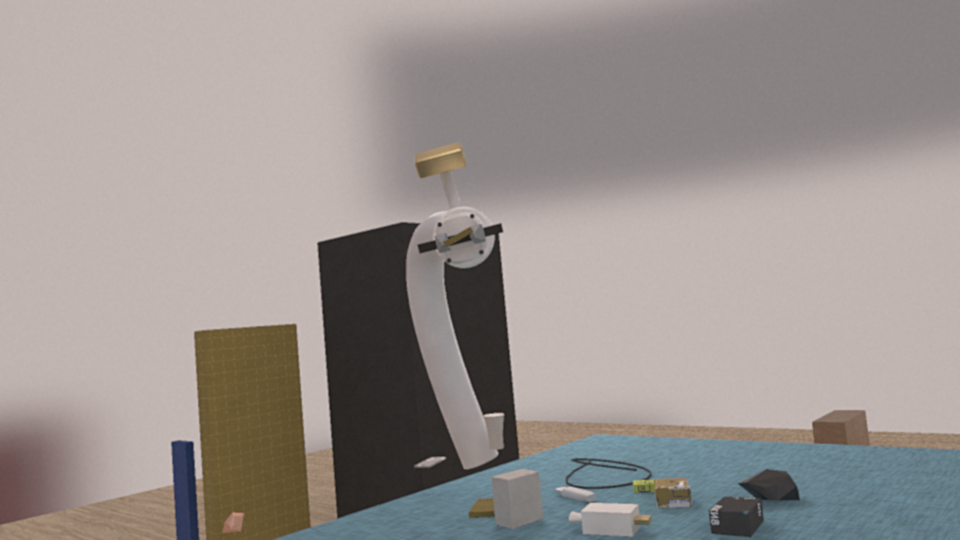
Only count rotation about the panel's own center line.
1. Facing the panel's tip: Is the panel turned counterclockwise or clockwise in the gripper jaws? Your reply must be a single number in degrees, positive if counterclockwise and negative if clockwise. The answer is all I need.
+15.5

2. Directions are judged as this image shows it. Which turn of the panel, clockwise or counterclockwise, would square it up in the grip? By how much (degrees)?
15.5° clockwise
